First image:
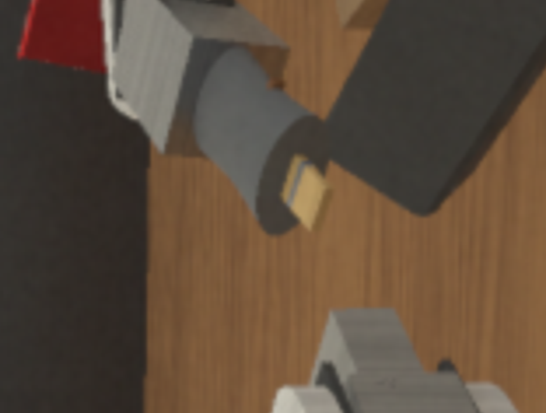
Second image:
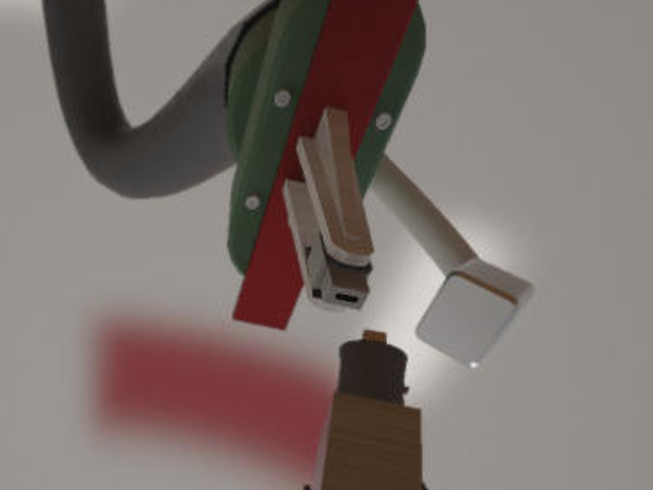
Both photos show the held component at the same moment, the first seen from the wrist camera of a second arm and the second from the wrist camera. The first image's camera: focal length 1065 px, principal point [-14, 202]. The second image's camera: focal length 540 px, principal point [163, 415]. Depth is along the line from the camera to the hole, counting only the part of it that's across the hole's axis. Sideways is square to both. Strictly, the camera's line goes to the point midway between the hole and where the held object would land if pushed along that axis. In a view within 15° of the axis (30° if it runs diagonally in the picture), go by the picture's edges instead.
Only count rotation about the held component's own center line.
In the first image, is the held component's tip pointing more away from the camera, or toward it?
toward
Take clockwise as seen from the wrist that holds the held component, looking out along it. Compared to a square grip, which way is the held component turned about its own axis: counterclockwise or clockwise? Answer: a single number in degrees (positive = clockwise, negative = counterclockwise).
-2
